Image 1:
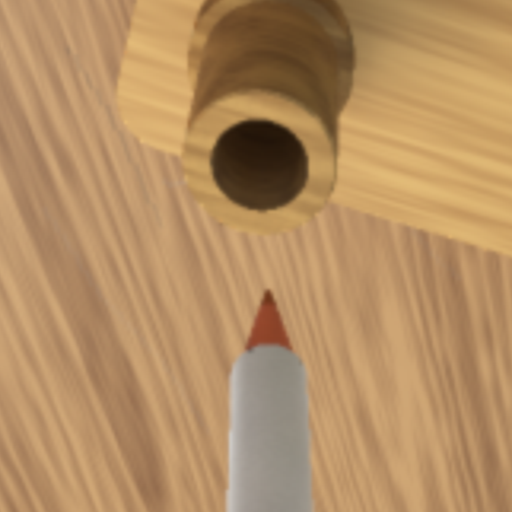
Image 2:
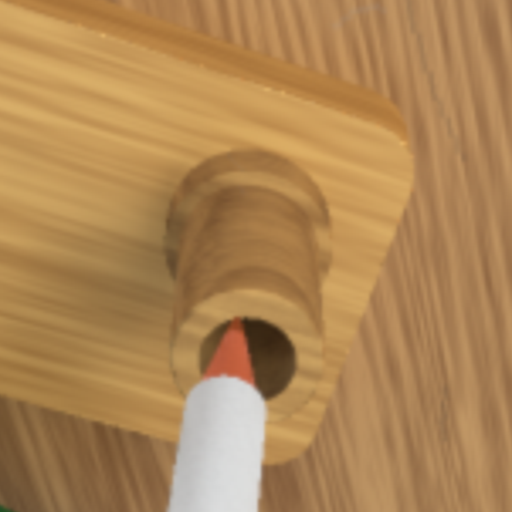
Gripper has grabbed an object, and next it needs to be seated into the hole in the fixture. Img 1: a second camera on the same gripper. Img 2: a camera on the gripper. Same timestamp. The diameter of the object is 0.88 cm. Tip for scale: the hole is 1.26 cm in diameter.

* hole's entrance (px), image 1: (260, 165)
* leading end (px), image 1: (268, 292)
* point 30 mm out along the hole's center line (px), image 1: (247, 279)
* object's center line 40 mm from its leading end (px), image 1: (270, 470)
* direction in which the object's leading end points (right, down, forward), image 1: [-0.10, -0.62, 0.78]
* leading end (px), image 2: (236, 319)
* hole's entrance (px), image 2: (247, 361)
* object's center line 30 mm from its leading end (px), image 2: (219, 458)
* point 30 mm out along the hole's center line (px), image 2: (246, 490)
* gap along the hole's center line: 11.4 mm
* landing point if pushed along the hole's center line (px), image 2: (237, 275)
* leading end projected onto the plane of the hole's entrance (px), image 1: (272, 250)
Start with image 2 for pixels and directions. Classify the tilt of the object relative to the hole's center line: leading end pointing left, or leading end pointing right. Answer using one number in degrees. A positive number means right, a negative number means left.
3
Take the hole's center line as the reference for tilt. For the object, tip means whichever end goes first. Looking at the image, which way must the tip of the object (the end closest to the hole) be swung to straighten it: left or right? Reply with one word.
left
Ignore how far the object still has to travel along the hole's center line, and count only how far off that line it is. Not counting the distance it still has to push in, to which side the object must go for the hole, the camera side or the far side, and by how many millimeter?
To the far side, 12.0 mm.
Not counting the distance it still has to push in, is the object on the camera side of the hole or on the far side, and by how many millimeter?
On the camera side, 12.0 mm.
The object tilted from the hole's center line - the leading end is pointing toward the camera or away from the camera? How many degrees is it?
toward, 1°
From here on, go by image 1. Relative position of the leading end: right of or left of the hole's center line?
right
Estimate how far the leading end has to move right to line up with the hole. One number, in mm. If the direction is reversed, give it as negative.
-2.7
